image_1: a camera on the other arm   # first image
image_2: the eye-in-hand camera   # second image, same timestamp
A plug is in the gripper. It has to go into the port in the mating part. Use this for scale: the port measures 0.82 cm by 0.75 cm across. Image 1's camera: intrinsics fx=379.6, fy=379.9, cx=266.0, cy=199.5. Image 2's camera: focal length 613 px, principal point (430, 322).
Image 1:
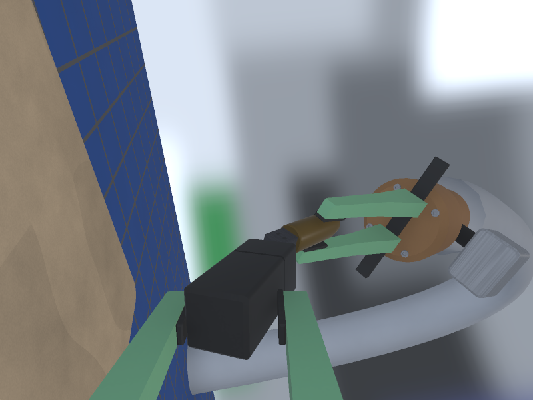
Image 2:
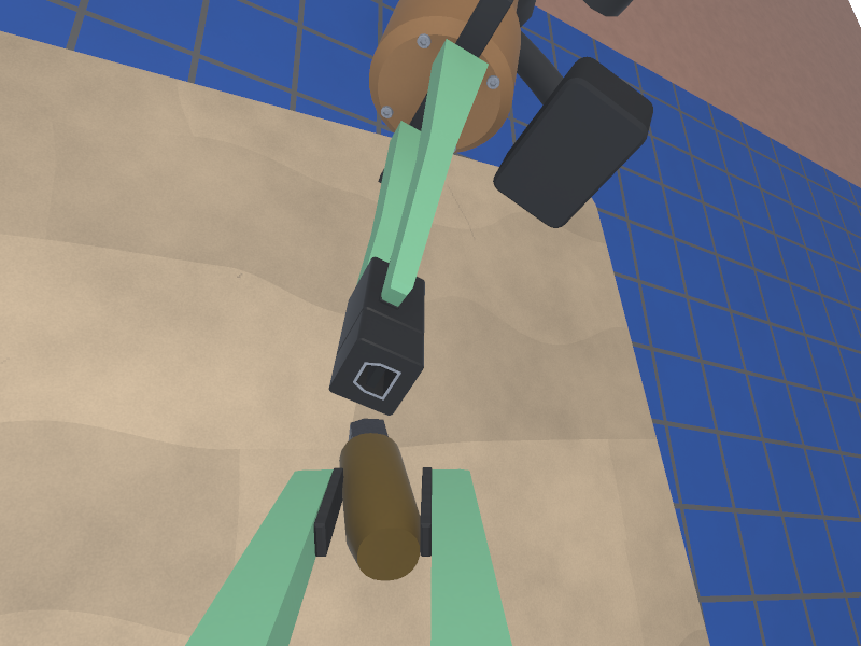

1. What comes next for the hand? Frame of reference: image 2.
Swing the plug's rear end 8° left and 20° farther from the camera, pivoting on its leading end. Roll it 20° clockwise, as seen from its rear end. Move the plug 0.8 mm right and 5.6 mm closer to the camera. Then guide it straight in.
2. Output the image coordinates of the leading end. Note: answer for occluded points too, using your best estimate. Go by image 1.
(269, 247)
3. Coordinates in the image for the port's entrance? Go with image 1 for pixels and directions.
(271, 264)
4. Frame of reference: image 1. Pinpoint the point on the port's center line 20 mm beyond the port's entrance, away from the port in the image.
(288, 246)
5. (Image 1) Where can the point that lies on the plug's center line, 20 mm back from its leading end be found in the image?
(300, 235)
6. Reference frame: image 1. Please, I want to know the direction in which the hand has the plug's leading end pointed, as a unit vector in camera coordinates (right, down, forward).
[-0.66, 0.17, -0.73]
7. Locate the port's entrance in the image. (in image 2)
(375, 379)
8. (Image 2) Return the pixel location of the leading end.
(365, 434)
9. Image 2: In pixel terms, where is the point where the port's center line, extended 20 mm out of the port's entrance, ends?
(368, 438)
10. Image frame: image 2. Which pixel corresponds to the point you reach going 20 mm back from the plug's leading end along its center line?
(373, 477)
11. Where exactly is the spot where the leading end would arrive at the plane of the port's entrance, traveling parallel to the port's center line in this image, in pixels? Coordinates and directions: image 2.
(370, 397)
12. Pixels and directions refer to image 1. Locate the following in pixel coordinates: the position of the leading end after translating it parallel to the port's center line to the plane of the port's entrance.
(257, 258)
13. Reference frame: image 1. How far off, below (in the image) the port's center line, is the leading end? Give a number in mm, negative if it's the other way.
-1.2
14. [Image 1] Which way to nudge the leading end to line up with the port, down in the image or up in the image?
down
